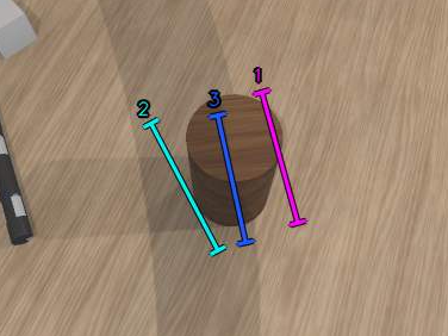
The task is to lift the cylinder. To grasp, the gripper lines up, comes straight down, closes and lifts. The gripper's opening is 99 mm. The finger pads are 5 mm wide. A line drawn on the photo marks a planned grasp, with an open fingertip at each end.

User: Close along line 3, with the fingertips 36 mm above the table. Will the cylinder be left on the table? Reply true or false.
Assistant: false
